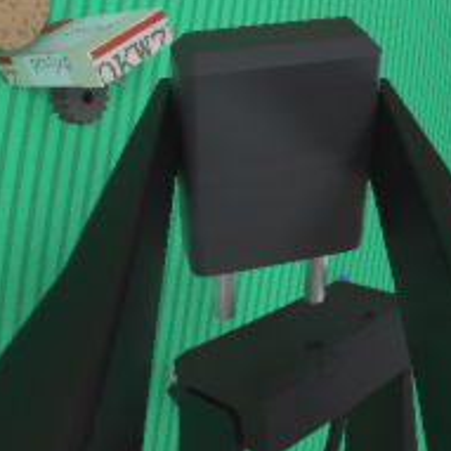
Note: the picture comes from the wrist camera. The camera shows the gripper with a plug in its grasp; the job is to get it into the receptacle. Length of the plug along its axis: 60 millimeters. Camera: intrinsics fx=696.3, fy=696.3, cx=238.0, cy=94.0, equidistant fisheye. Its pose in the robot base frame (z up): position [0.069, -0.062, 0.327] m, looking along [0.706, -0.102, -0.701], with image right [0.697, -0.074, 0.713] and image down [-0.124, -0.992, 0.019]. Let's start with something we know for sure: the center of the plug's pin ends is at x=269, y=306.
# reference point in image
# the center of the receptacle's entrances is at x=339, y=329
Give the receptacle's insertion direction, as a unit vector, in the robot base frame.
[0.00, -1.00, -0.01]
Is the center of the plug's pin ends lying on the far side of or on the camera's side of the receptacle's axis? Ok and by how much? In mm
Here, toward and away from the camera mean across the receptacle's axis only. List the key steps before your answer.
Leading end at x=269, y=306, receptacle at x=339, y=329
Gap along the axis ≈ 12.6 mm
Pushed straight in, it lands at x=272, y=359
Its miss has a component of 27.0 px towards the camera
Scale that way ≈ 2.03 px/mm
Offset = 27.0 / 2.03 = 13.3 mm
Answer: camera's side, 13.3 mm
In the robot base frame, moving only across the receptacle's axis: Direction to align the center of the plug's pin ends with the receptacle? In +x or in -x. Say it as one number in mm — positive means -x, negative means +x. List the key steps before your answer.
Move right ≈ 14.8 mm, along [0.64, -0.01, 0.77]
Move away from the camera ≈ 13.3 mm, along [0.77, 0.01, -0.64]
x: 14.8 × 0.64 + 13.3 × 0.77 = 19.7 mm
Answer: -19.7
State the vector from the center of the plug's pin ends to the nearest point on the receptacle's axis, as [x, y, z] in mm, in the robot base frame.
[19.7, 0.0, 2.8]
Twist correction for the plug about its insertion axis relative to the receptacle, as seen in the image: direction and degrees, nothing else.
counterclockwise 30°
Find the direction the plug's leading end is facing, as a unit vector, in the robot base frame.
[0.23, -0.92, -0.31]
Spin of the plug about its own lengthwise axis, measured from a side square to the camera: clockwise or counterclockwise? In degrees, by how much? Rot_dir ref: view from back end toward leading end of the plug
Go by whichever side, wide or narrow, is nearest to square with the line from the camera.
counterclockwise, 17 degrees
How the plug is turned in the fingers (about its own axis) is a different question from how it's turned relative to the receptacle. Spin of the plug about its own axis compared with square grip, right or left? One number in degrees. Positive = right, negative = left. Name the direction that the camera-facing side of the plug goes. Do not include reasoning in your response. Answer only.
15
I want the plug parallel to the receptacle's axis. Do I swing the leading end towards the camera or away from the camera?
towards
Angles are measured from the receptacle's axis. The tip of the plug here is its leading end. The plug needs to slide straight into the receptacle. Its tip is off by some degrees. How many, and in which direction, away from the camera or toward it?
21 degrees, away from the camera.
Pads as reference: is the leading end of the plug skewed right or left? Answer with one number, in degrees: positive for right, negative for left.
0
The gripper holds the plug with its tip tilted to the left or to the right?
The tip is tilted to the left.
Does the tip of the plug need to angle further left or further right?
Further right
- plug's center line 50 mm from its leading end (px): x=275, y=89
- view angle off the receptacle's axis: 64 degrees
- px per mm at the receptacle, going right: 4.4
